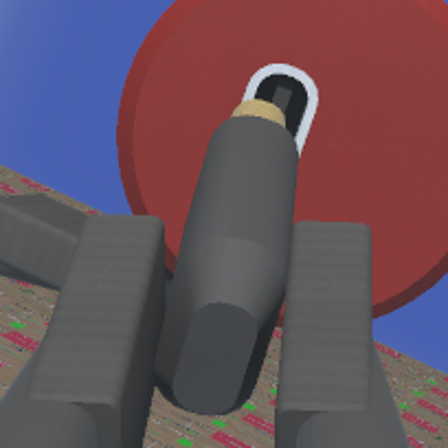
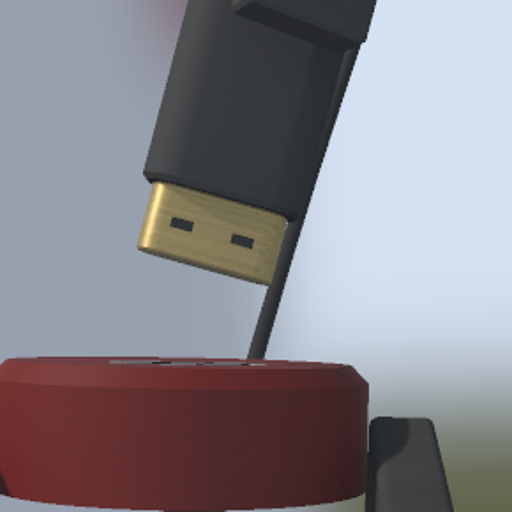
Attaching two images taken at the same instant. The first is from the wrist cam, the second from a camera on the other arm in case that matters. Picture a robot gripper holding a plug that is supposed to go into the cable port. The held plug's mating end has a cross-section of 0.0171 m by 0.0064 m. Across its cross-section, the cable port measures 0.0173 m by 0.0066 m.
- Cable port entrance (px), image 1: (266, 141)
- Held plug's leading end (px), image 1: (245, 165)
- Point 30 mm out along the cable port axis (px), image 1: (257, 180)
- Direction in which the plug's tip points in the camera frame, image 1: [0.02, -0.46, 0.89]
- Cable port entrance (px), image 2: (188, 363)
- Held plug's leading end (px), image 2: (203, 267)
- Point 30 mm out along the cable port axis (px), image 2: (191, 119)
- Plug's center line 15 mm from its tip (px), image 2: (234, 148)
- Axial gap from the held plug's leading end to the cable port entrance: 11.9 mm
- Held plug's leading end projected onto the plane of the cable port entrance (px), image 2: (202, 364)
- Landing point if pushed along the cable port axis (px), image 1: (249, 150)
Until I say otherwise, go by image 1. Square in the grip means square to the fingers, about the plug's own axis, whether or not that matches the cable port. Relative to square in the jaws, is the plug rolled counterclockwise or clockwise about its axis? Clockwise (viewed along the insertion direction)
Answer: Clockwise
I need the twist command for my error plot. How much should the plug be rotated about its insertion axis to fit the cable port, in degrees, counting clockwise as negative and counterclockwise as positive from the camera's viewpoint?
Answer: -3°
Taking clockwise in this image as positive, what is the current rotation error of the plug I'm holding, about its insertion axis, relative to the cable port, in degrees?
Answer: -3°
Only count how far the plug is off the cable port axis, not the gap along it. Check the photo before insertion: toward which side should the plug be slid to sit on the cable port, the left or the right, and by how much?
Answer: The right, 2.1 mm
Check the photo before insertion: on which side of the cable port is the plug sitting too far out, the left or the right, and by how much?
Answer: The left, 2.1 mm
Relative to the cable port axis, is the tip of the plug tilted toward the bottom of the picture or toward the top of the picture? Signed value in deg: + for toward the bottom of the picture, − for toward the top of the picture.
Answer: -14
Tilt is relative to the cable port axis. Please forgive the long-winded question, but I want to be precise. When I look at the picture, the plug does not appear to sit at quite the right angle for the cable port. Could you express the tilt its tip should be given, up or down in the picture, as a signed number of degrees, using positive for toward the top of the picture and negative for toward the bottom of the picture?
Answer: -14°
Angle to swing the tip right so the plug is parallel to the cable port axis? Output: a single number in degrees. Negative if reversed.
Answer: -1
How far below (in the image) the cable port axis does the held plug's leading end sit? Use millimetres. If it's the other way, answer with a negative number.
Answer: 1.2
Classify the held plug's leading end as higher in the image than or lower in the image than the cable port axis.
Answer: Lower
